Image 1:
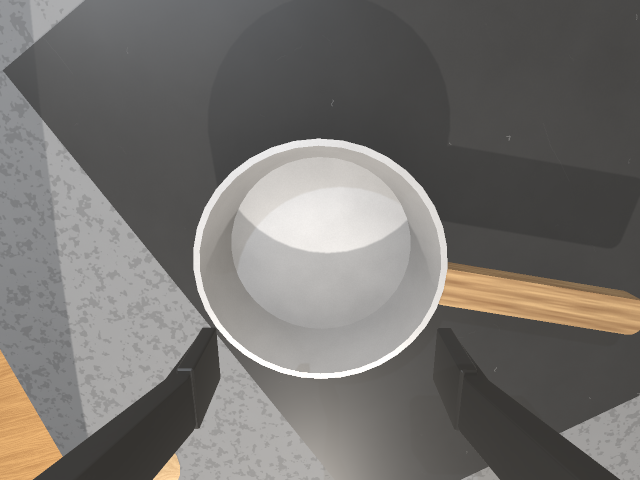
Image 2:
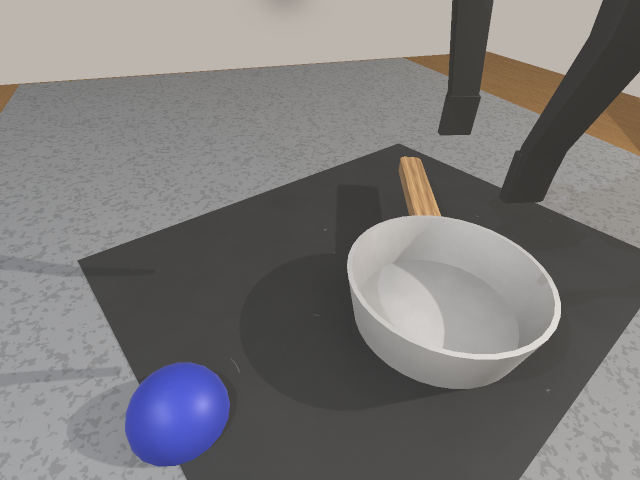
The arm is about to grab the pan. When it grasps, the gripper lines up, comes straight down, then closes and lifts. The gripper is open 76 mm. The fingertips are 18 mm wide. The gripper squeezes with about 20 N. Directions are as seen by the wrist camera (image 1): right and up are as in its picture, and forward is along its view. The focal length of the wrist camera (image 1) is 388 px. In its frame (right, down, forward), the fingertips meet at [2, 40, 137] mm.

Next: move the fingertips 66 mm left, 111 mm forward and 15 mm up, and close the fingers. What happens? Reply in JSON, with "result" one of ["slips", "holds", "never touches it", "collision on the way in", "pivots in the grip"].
{"result": "pivots in the grip"}

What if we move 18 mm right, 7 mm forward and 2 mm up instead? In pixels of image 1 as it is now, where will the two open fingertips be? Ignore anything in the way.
[272, 342] and [478, 343]

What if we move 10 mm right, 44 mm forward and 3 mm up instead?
[263, 319] and [427, 319]

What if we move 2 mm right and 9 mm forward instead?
[231, 346] and [434, 347]

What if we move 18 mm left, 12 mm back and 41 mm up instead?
[154, 236] and [389, 236]

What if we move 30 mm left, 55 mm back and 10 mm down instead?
[12, 474] and [371, 477]

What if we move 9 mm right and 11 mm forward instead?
[250, 344] and [449, 345]

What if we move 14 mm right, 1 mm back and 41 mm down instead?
[256, 470] and [474, 472]

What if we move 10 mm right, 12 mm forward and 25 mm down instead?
[252, 408] and [450, 410]
